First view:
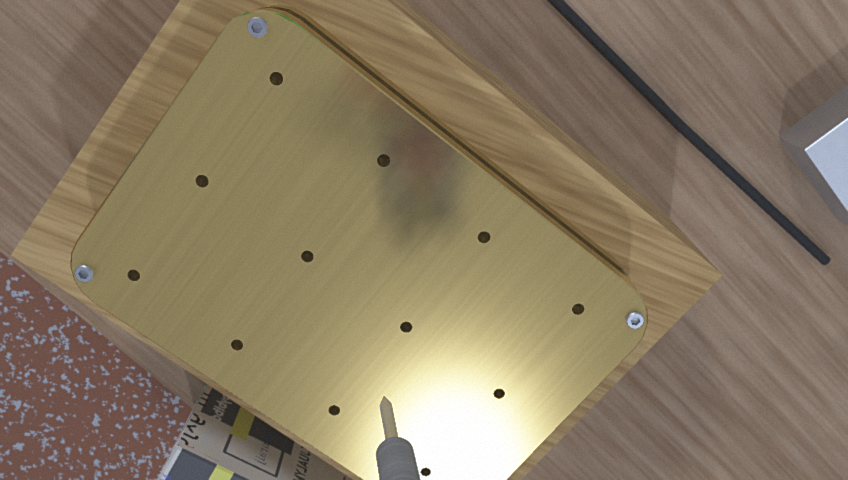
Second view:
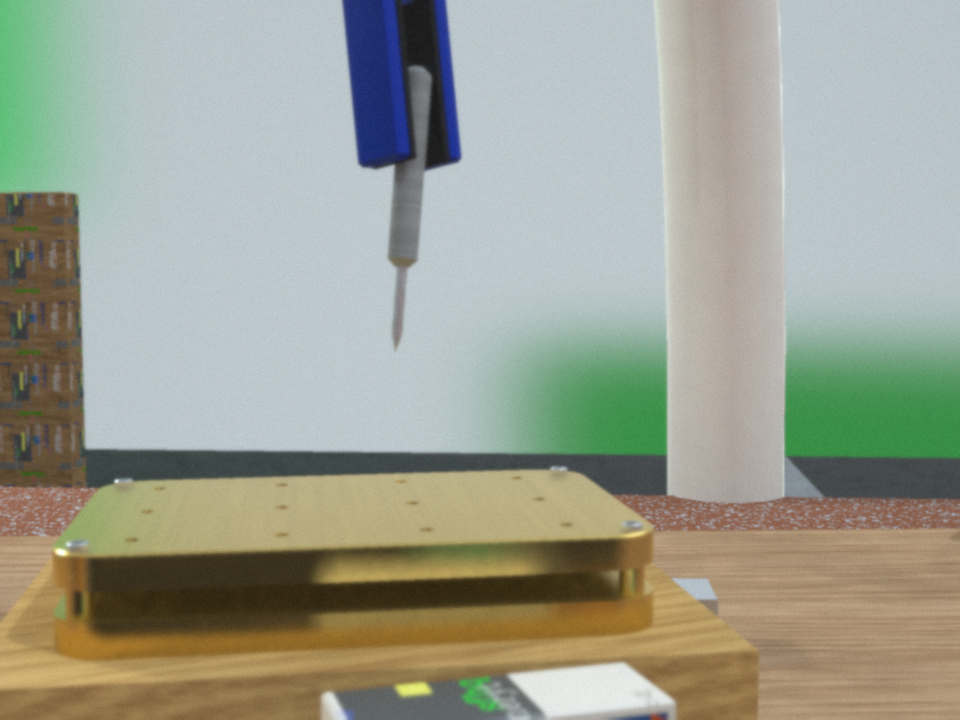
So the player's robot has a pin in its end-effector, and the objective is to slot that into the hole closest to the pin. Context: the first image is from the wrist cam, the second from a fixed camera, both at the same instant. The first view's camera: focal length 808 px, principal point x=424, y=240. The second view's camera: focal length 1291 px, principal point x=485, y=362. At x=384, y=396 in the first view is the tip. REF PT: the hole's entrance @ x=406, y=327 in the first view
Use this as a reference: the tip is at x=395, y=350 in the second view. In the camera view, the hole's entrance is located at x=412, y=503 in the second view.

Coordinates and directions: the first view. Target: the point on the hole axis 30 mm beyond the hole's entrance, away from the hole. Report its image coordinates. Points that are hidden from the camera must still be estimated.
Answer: x=402, y=394
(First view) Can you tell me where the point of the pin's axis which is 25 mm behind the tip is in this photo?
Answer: x=398, y=472
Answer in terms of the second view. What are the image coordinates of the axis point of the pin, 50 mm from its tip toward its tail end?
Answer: x=413, y=118
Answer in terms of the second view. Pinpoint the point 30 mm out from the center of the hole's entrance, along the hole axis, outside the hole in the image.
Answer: x=411, y=364
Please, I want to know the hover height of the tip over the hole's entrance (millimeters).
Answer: 33.1 mm
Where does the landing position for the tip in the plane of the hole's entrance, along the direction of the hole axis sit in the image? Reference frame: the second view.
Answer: x=396, y=504
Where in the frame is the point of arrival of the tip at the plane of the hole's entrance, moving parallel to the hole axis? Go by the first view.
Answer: x=390, y=322
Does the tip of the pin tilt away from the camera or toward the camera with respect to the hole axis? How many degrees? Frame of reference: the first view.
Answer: away, 2°
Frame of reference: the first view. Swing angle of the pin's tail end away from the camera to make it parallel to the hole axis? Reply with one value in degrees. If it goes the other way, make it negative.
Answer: +2
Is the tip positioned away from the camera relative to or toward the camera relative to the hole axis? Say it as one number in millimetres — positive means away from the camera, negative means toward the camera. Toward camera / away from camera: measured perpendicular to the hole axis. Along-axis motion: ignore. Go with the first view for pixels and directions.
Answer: -1.0
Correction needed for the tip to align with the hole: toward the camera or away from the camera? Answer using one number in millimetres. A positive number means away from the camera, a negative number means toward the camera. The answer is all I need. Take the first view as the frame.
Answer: +1.0
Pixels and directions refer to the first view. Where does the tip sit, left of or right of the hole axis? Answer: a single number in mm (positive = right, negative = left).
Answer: -3.6
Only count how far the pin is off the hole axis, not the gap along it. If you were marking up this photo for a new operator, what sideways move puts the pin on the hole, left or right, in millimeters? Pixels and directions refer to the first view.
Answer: Right, 3.6 mm
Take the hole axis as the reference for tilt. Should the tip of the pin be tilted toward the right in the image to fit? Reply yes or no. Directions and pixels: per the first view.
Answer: yes
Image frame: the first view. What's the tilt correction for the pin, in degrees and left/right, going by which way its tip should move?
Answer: 8° right
